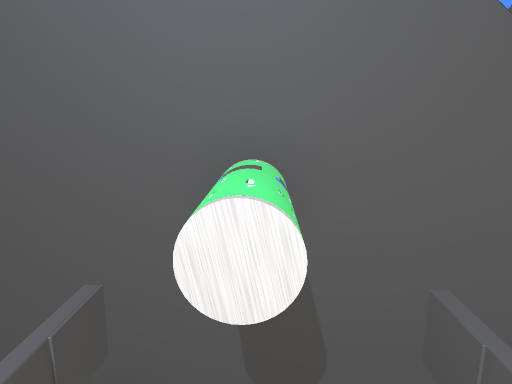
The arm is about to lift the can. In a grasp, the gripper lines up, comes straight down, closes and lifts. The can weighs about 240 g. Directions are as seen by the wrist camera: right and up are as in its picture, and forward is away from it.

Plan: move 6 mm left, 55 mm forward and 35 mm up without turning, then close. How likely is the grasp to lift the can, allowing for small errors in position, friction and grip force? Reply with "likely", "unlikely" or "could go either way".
likely

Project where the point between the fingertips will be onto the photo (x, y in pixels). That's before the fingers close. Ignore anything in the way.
(247, 203)

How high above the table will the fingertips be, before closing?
105 mm

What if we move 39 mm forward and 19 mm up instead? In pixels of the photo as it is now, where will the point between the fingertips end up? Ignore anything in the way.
(261, 243)

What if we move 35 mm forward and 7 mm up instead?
(261, 273)

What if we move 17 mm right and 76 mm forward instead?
(293, 269)

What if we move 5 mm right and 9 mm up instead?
(281, 295)

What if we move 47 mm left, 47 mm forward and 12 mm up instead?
(155, 255)

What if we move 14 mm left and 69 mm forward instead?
(233, 272)
